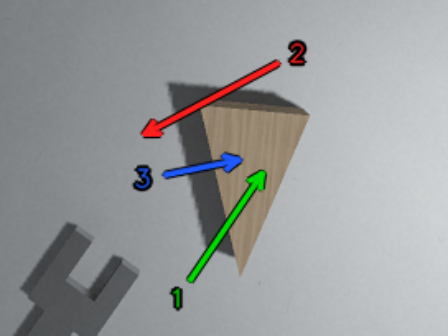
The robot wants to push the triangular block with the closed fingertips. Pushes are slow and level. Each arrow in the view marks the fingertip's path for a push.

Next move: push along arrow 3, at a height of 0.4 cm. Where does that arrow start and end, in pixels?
From [165, 174] to [238, 160]

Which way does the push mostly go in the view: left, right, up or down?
right

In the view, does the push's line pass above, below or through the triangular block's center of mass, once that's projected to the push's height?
Through it

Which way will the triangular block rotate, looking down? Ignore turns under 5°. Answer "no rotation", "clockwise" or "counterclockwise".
no rotation
